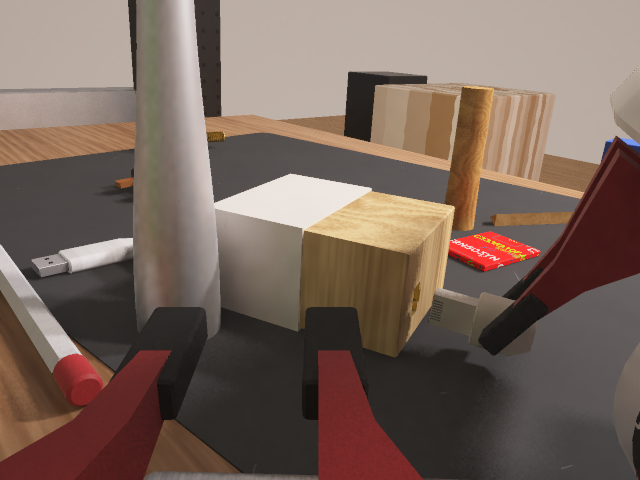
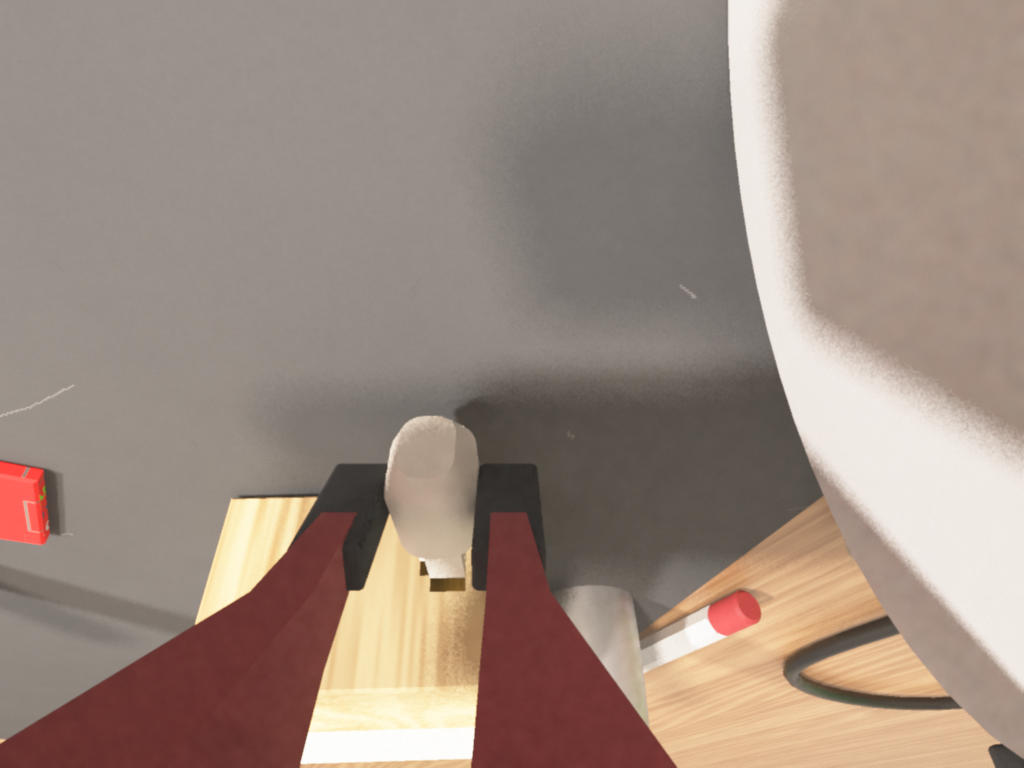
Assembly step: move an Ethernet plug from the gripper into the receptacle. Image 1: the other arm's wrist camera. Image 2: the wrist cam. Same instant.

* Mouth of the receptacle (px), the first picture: (415, 299)
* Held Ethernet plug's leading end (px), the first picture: (432, 305)
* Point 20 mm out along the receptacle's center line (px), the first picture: (470, 314)
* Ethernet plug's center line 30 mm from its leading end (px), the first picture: (519, 330)
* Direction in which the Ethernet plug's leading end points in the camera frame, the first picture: [-0.89, -0.24, 0.38]
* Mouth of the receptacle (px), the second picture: (448, 561)
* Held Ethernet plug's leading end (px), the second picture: (449, 549)
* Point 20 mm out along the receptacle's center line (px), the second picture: (439, 517)
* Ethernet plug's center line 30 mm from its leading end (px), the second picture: (430, 462)
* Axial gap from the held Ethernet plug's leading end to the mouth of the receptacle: 0.7 cm
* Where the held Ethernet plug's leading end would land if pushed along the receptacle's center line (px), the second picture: (452, 562)
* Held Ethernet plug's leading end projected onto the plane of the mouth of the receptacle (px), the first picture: (414, 300)

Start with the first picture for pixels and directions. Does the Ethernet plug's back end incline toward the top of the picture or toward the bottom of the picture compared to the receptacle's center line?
Down

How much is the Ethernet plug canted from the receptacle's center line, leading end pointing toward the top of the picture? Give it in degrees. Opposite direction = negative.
+2

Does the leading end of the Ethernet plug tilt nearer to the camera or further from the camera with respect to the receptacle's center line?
Nearer

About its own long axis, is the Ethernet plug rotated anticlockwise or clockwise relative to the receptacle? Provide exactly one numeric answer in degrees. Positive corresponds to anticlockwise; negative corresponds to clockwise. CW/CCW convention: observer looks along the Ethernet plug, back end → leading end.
-1

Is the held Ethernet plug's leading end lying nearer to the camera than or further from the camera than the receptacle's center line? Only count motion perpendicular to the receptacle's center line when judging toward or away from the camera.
Nearer

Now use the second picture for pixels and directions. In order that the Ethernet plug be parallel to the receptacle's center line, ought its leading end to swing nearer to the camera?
No
